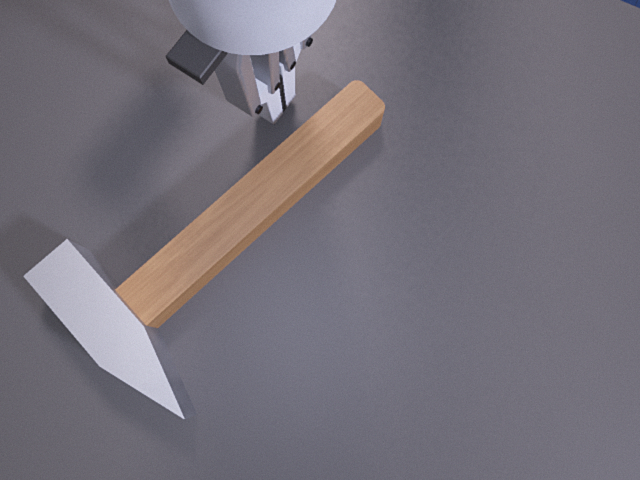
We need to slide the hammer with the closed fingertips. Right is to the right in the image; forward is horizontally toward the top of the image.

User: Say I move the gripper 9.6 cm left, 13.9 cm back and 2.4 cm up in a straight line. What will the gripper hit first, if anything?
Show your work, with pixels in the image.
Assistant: Path of the gripper's tip: [275, 104] to [62, 354]
Height above the table: 0.5 cm to 2.9 cm
After 8.1 cm, a finger hits the hammer at [179, 233].
Answer: The hammer
